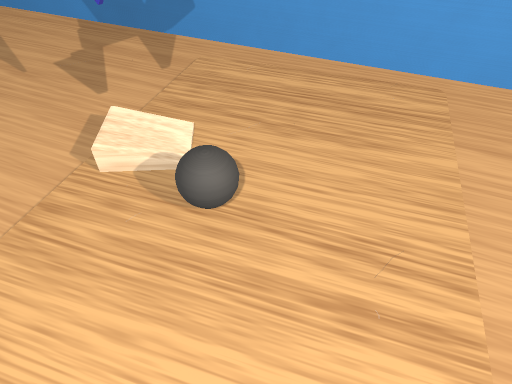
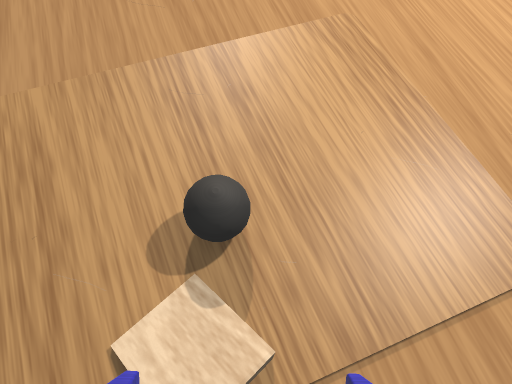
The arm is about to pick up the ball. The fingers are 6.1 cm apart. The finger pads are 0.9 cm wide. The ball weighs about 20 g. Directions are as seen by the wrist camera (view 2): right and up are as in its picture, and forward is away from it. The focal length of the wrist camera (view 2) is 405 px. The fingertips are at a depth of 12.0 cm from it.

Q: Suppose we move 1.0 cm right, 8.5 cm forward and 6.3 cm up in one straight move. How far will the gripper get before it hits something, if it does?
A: All the way

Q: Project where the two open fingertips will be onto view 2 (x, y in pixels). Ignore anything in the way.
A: (207, 177) and (328, 180)

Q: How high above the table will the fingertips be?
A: 6.0 cm

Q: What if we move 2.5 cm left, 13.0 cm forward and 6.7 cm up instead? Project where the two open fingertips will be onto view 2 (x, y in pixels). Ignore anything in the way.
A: (160, 174) and (259, 176)

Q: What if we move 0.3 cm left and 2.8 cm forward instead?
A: (153, 346) and (320, 348)

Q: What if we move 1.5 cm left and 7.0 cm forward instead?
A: (150, 311) and (280, 313)

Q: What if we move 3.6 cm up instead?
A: (139, 259) and (345, 263)

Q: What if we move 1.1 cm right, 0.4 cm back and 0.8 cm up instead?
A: (174, 359) and (387, 362)
